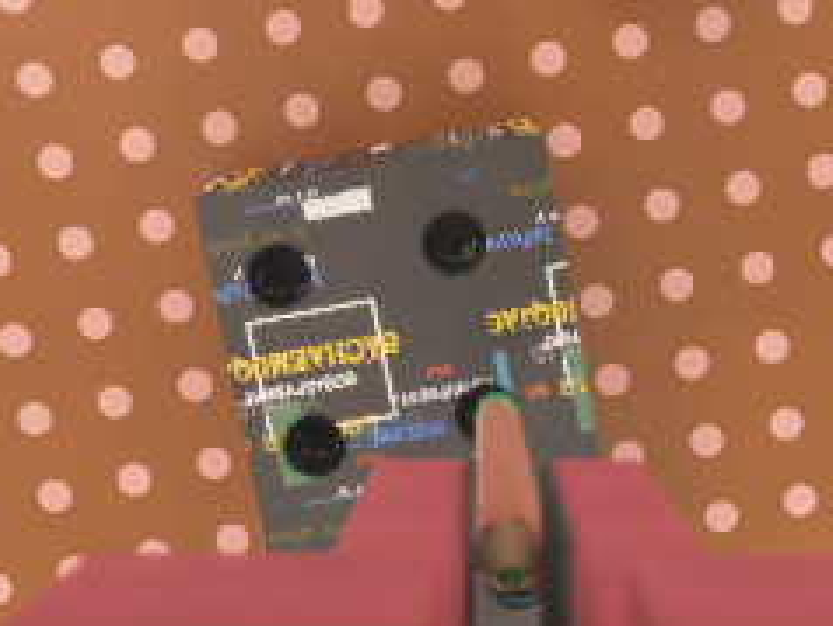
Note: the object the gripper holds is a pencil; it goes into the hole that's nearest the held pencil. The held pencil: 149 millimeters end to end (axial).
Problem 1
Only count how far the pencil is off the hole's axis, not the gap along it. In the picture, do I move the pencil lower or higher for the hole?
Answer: Move it lower in the picture.
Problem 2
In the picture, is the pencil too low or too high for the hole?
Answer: It's too high in the picture.
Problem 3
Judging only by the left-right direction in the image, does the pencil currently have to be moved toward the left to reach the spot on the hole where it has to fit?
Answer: Yes
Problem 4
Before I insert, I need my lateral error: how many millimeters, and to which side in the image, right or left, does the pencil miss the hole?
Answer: 1.2 mm, right
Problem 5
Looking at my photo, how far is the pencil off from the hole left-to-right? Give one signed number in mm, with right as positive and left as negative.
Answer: +1.2 mm
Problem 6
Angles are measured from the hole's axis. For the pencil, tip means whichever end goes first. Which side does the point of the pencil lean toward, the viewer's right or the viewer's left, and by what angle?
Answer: The viewer's right, 2°
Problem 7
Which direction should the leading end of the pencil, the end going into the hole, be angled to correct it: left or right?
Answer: left
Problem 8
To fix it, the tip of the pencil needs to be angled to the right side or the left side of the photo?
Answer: It needs to be angled to the left side.
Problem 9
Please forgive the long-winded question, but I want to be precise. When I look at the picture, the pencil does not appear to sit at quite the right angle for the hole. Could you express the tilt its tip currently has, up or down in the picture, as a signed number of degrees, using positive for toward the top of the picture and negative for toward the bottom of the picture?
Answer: -8°
